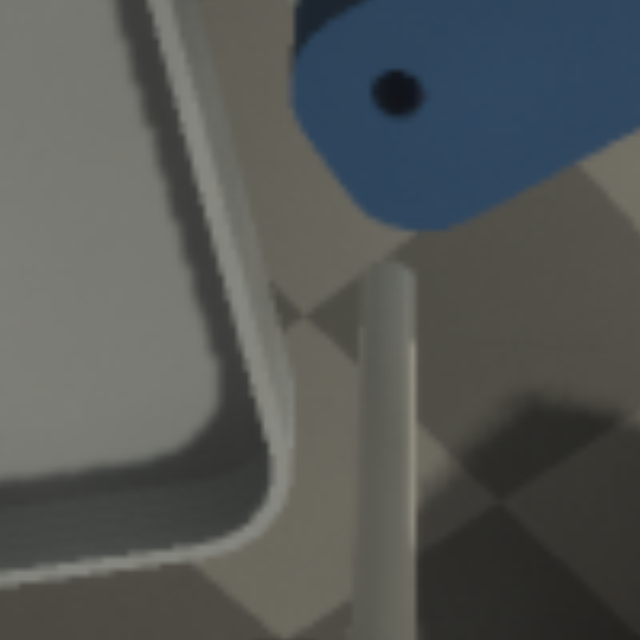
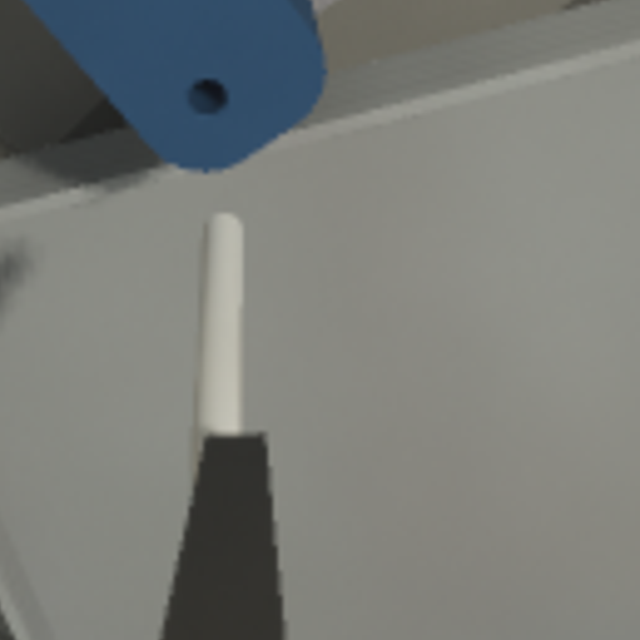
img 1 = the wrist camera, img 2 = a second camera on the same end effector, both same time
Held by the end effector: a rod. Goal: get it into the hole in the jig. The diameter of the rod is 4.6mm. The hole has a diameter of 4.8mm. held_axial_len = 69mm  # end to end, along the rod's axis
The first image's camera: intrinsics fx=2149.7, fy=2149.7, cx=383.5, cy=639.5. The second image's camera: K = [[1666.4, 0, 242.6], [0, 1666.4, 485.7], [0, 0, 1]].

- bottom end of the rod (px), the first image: [387, 283]
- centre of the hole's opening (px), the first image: [396, 95]
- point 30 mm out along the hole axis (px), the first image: [396, 260]
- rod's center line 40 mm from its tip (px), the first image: [384, 555]
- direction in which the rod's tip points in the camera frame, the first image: [0.01, -0.62, 0.78]
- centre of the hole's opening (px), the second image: [207, 99]
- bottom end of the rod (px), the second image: [222, 231]
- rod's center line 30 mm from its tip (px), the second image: [217, 383]
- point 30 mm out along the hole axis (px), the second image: [217, 212]
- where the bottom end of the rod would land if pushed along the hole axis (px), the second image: [210, 104]
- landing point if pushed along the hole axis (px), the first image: [388, 98]

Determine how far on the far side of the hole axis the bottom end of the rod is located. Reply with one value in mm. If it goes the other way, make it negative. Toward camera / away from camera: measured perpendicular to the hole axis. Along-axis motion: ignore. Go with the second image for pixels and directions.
0.7

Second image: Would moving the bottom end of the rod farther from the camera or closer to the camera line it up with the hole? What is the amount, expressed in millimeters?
closer, 0.7 mm

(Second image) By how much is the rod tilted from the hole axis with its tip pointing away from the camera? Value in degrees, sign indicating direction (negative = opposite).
0

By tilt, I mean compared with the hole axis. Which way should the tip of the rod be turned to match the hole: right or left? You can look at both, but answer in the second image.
Left

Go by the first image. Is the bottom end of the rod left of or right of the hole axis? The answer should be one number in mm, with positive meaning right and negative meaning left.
-0.7
